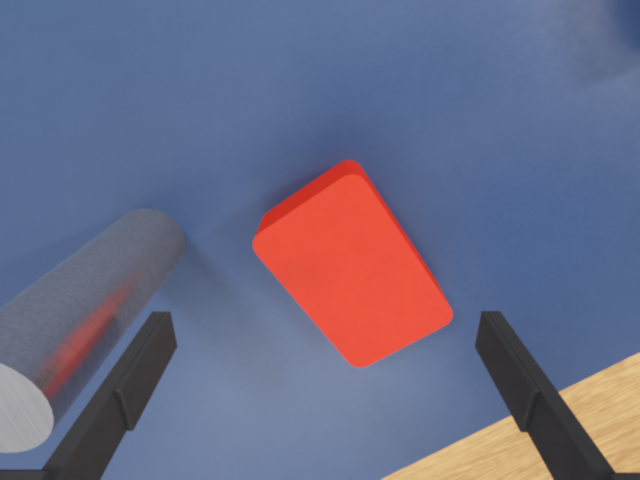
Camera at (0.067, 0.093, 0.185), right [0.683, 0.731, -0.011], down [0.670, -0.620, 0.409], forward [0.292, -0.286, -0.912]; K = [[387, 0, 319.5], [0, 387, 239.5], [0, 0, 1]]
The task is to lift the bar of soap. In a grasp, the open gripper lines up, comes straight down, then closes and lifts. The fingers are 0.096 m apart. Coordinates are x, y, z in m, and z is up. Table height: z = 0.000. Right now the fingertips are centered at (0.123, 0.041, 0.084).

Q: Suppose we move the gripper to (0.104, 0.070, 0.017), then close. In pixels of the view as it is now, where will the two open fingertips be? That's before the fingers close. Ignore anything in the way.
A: (235, 174) and (453, 173)

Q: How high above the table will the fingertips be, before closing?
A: 0.017 m

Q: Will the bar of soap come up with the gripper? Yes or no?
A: No
